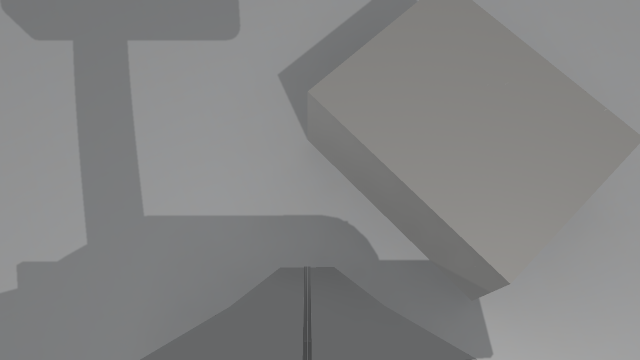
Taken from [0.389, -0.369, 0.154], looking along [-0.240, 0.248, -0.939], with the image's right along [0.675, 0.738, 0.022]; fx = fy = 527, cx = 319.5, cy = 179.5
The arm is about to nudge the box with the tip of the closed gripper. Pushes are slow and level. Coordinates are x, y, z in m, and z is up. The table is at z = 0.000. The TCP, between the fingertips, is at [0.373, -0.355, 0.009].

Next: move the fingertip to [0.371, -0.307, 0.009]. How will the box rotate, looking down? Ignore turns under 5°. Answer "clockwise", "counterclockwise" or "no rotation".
no rotation

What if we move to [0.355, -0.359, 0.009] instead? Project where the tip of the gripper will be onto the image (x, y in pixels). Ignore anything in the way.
[252, 249]

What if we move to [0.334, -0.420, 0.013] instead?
[11, 346]
